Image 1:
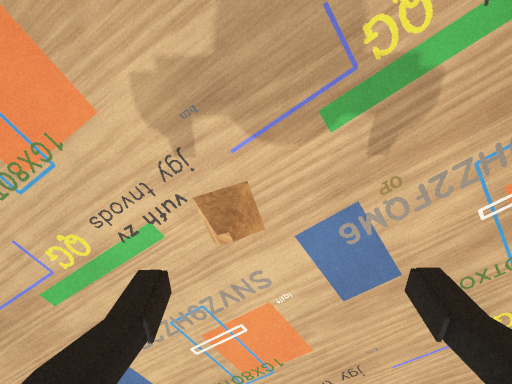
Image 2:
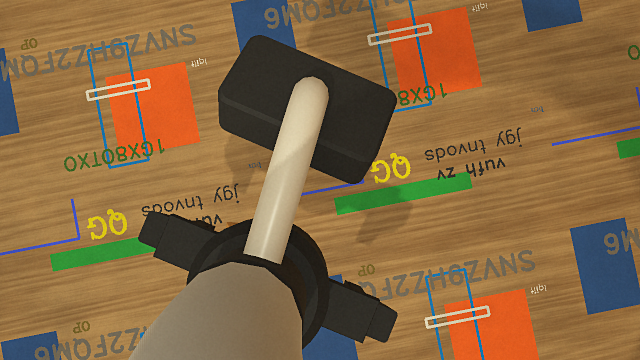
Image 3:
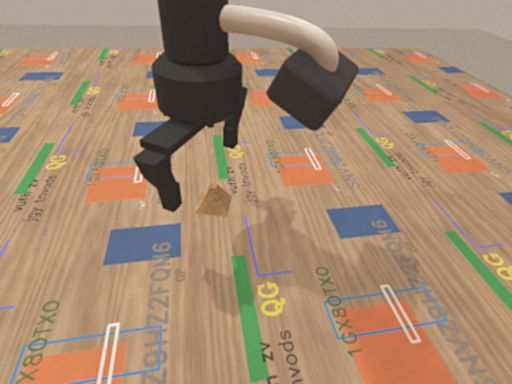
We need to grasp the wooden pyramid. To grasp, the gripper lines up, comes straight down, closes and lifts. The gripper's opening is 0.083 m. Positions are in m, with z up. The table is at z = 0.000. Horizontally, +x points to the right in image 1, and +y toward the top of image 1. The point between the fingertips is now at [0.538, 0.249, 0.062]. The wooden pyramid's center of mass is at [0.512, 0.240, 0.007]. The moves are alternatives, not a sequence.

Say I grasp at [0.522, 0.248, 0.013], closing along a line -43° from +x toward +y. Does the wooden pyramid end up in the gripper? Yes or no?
No

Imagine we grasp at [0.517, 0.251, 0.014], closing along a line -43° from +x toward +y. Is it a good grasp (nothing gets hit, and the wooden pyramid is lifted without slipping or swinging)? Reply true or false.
false

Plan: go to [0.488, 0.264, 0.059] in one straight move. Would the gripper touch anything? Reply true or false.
false
